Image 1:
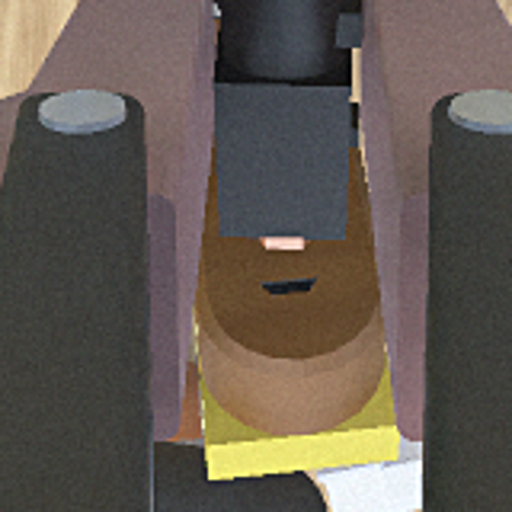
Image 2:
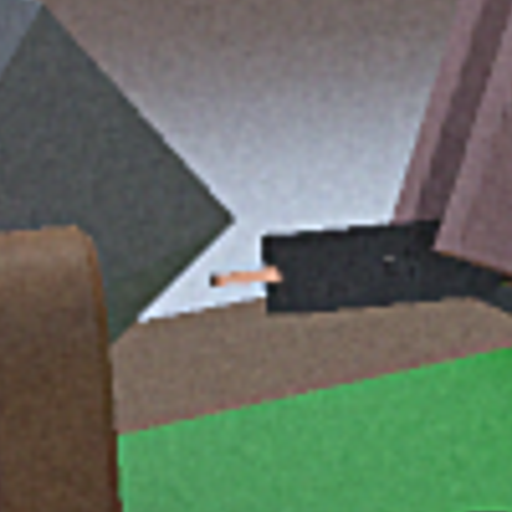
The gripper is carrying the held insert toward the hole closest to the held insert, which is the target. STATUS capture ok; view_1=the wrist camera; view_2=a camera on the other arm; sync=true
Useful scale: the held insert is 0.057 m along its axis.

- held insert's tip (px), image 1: (284, 244)
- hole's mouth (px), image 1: (289, 286)
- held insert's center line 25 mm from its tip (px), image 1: (283, 41)
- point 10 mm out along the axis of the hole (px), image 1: (289, 218)
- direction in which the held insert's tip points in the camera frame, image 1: [0.00, 0.77, 0.63]
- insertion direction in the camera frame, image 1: [0.00, 0.77, 0.63]
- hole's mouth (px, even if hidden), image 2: (97, 331)
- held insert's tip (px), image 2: (214, 280)
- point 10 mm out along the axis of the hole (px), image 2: (213, 319)
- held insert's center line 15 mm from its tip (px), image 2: (384, 264)
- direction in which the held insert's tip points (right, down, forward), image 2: [-0.97, 0.09, -0.22]
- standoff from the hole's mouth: 10.5 mm
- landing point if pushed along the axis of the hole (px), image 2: (93, 291)
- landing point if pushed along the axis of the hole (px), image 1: (284, 316)
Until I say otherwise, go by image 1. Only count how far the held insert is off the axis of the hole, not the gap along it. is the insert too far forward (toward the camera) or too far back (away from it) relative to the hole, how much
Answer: too far forward, 3.3 mm
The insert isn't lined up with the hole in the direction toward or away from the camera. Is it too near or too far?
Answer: Too near
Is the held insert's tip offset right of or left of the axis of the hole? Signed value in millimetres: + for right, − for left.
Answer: -0.5
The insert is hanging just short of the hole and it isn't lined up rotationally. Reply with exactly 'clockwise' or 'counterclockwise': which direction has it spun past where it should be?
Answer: clockwise
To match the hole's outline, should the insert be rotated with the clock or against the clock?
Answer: against
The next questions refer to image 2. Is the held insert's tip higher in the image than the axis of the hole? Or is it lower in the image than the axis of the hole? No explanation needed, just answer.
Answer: higher
